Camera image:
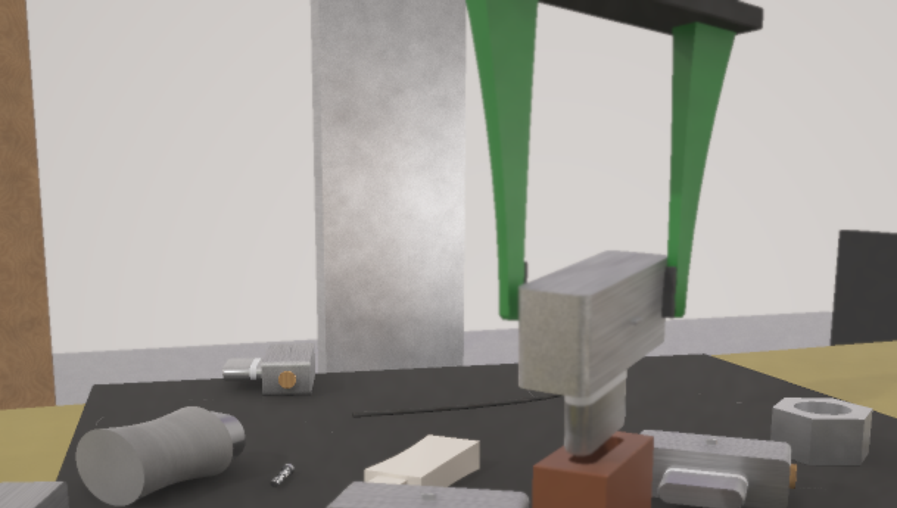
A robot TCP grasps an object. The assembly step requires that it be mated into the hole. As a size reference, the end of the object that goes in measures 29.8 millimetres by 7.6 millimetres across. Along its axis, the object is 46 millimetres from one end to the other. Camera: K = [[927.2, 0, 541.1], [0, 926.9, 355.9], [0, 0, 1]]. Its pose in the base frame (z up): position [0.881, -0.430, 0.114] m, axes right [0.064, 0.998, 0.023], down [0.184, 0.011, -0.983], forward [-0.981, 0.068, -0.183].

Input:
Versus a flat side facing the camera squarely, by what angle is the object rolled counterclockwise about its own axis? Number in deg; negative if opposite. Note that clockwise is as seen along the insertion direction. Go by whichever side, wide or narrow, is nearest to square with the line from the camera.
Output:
-22
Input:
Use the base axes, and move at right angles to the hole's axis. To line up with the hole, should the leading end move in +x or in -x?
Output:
-x
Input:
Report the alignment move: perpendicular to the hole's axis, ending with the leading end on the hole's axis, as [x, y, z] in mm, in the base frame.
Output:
[-3.4, 1.1, 0.0]
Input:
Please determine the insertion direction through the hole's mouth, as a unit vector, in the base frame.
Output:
[0.00, 0.00, -1.00]
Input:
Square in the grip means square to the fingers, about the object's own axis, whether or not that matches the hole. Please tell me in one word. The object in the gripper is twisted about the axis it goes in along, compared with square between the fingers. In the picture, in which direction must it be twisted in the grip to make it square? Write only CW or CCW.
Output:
CW
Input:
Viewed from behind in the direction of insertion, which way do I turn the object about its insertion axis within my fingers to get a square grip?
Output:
Clockwise
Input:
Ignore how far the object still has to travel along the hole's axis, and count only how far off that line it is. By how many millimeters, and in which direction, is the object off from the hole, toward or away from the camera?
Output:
3.5 mm toward the camera
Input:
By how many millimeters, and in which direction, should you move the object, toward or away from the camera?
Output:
3.5 mm away from the camera
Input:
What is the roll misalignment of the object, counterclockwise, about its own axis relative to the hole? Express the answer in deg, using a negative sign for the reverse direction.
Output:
-3
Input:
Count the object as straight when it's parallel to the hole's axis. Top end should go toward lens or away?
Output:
away
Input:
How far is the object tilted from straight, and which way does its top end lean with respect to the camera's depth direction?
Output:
6 degrees, top end toward the camera
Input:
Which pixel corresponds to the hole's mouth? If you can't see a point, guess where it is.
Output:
x=597, y=449
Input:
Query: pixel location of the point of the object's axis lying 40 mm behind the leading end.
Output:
x=599, y=292
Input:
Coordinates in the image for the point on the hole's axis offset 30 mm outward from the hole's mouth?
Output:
x=601, y=342
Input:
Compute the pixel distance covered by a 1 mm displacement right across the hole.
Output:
3.6
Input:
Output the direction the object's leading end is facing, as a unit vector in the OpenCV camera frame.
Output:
[-0.01, 0.96, 0.29]
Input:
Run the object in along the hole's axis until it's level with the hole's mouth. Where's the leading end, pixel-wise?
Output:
x=594, y=452
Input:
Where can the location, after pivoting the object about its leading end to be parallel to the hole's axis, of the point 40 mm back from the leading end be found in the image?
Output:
x=600, y=289
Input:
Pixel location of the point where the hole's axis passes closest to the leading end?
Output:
x=597, y=433
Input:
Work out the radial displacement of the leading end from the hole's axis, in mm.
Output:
3.6 mm
